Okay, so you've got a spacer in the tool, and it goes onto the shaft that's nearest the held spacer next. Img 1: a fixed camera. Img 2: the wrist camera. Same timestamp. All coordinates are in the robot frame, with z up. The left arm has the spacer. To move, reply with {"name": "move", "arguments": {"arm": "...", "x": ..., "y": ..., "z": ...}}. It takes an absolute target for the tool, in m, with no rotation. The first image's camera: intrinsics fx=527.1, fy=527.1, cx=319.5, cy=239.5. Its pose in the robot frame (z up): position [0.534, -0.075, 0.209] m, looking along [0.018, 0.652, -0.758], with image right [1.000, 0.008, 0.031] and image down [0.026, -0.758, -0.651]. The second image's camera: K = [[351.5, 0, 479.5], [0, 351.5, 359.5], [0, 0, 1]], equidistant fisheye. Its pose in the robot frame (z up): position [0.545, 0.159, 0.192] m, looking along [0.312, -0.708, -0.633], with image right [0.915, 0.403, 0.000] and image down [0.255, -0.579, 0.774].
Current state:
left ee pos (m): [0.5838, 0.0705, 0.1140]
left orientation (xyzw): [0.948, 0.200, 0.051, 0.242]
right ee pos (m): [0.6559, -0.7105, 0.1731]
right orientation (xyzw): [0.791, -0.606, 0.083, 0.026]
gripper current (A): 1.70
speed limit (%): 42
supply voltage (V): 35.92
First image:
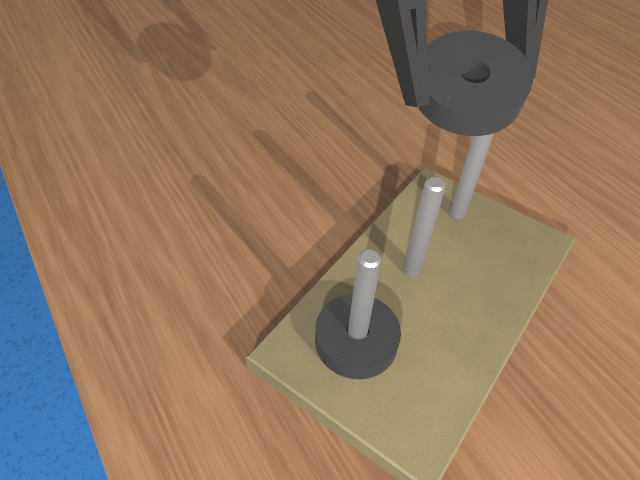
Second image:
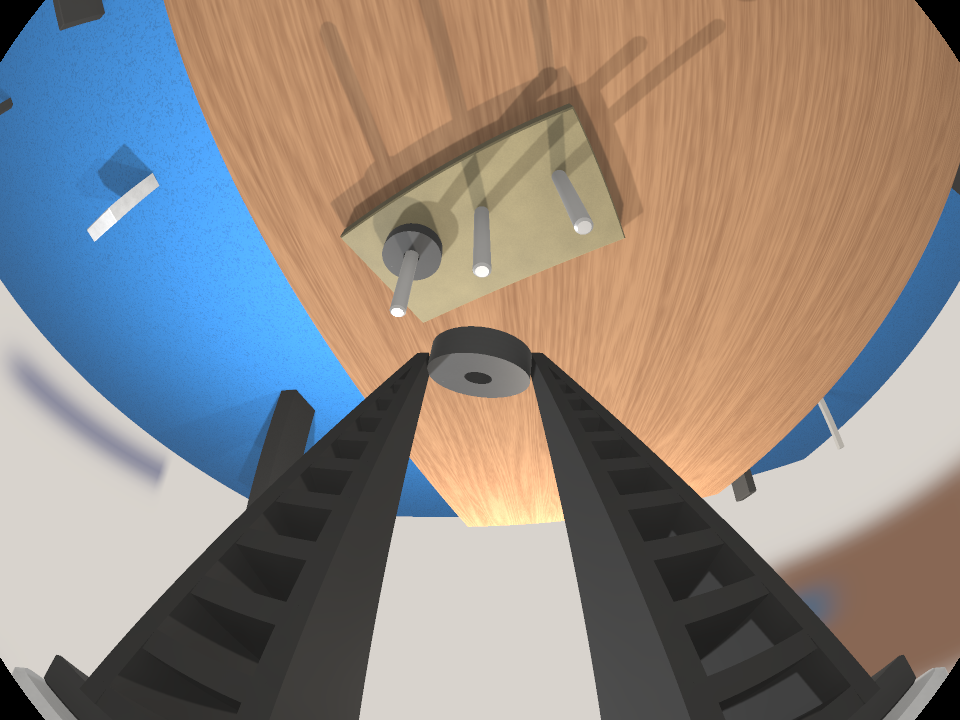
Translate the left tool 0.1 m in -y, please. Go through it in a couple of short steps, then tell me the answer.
Now at [0.5838, 0.0705, 0.1140]
Move by [0.0000, -0.1000, 0.0000]
x: 0.5838 + 0.0000 = 0.5838
y: 0.0705 - 0.1000 = -0.0295
z: 0.1140 + 0.0000 = 0.1140
So: {"name": "move", "arguments": {"arm": "left", "x": 0.5838, "y": -0.0295, "z": 0.1140}}
